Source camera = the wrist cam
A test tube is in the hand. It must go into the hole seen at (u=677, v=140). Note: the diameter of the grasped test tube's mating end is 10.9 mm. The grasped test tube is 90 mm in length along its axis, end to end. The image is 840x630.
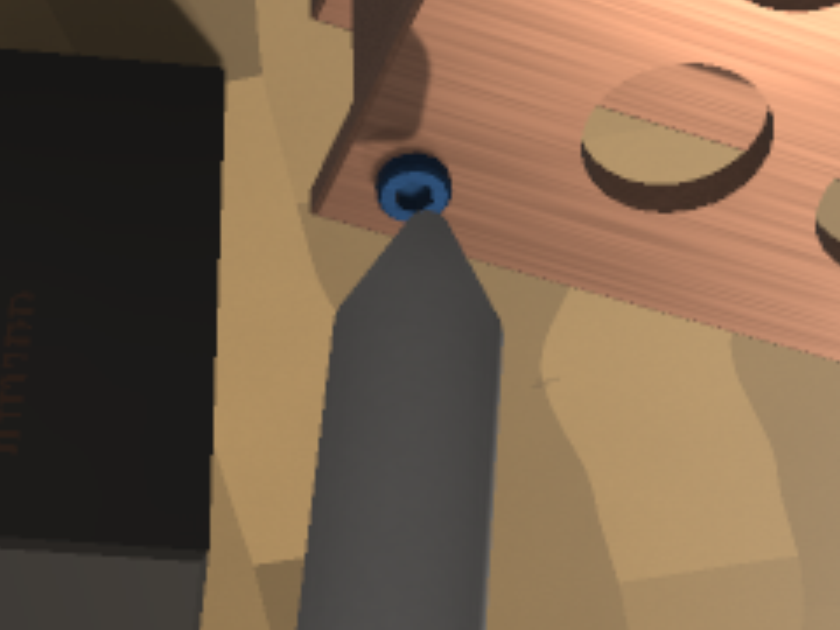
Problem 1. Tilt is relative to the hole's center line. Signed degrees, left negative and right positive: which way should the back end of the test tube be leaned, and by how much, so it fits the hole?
+5.8°
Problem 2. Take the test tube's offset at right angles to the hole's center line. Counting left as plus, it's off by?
17.0 mm
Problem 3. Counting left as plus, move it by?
-17.0 mm
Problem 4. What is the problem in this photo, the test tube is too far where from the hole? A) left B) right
A
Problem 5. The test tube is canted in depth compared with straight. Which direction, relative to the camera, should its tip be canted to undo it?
Away from the camera
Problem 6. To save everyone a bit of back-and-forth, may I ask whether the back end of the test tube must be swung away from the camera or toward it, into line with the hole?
Toward
